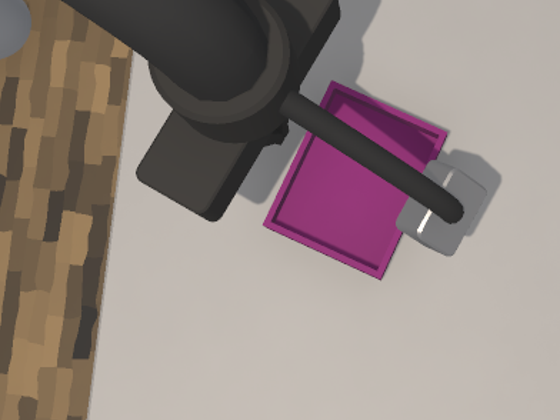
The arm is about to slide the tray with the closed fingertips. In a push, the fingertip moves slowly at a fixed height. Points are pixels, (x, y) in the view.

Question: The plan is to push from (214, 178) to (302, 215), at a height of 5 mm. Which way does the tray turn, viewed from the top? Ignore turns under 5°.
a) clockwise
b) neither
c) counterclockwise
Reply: c
